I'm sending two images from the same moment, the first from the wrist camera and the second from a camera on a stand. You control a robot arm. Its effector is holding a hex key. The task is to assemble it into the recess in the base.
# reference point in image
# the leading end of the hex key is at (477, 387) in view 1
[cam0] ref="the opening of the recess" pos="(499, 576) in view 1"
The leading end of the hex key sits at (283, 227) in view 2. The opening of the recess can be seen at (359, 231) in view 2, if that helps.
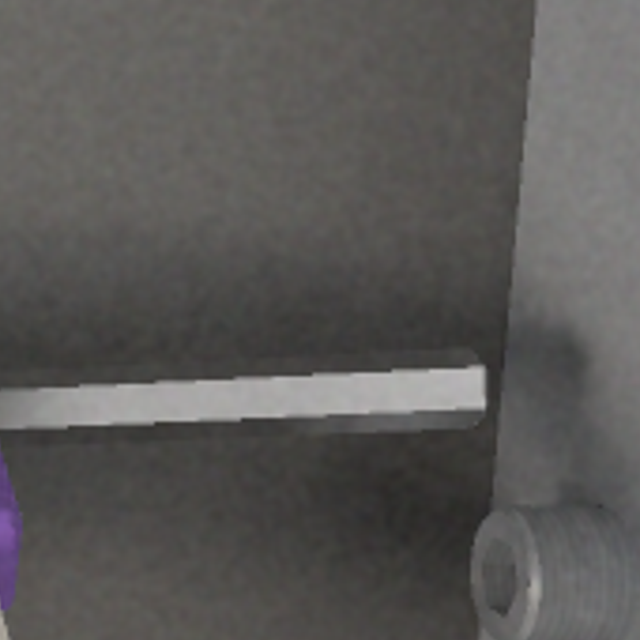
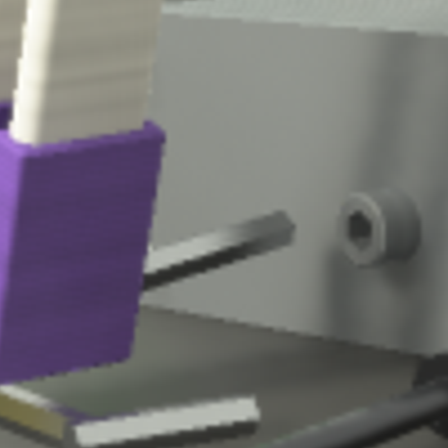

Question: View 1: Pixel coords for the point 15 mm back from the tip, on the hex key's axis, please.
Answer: (214, 399)
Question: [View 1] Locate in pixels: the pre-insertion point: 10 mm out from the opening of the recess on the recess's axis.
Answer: (329, 574)
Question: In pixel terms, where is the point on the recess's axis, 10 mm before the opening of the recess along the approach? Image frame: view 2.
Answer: (293, 243)
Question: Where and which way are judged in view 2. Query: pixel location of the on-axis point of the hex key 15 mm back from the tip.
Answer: (191, 256)
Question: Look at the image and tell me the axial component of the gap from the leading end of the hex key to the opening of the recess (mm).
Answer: 2.1
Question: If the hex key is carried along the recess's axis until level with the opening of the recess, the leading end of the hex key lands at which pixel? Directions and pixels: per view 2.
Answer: (297, 225)
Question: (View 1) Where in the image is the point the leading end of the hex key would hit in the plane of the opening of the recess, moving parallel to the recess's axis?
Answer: (514, 387)
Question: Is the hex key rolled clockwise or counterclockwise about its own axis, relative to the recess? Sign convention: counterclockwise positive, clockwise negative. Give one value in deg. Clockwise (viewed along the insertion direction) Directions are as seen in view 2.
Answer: -19
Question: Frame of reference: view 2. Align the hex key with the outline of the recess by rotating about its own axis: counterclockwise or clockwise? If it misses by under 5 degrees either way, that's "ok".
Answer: counterclockwise
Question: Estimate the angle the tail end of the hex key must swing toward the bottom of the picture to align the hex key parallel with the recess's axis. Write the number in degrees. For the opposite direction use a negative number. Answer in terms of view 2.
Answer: -6
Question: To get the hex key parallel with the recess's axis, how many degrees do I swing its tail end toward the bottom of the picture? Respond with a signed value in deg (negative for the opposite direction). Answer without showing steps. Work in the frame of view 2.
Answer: -6
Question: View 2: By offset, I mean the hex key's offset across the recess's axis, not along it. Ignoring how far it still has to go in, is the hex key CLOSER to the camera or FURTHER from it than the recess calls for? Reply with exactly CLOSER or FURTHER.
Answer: FURTHER
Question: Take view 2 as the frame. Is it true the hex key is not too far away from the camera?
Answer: No
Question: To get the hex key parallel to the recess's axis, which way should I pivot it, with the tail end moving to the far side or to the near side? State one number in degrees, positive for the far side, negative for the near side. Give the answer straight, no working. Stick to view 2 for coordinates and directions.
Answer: 3
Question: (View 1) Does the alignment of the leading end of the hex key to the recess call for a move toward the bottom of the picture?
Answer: yes
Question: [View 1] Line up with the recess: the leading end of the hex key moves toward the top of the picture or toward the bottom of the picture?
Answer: down
